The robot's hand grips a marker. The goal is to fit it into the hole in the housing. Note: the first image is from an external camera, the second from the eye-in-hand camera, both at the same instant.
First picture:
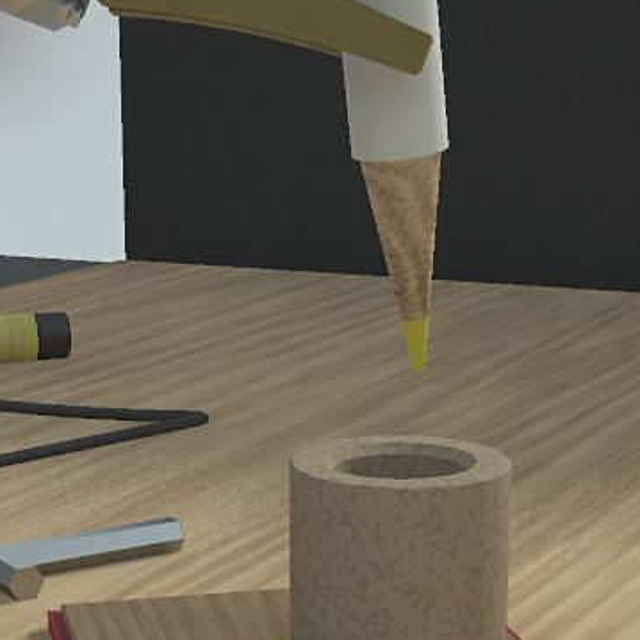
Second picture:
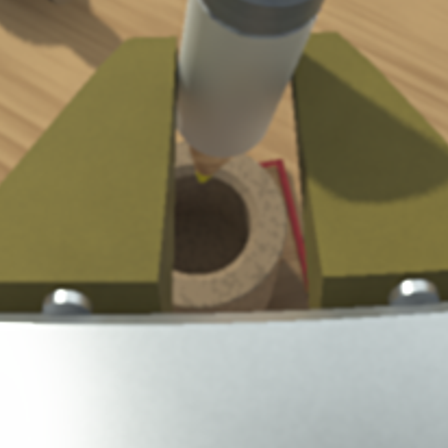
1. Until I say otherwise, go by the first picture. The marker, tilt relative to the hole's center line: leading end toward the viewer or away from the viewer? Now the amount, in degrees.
Away, 5°
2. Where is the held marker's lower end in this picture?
[419, 370]
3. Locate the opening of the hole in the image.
[399, 460]
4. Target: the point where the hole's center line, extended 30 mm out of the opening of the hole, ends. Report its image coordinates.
[401, 297]
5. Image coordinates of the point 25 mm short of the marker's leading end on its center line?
[407, 234]
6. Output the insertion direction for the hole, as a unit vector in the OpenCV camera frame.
[0.02, 0.96, 0.28]
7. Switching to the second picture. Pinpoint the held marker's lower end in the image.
[202, 178]
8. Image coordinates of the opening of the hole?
[197, 220]
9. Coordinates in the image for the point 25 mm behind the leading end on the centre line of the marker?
[213, 139]
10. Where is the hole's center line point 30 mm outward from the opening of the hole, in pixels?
[196, 167]
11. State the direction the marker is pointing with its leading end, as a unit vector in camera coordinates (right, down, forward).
[-0.12, 0.42, 0.90]
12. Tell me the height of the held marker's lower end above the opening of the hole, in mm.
17.0 mm
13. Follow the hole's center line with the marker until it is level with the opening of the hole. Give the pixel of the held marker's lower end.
[202, 207]
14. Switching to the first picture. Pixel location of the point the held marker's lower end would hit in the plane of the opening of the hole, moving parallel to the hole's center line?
[417, 461]
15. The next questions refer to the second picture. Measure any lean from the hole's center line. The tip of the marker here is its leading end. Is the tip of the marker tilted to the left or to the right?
The tip is tilted to the left.
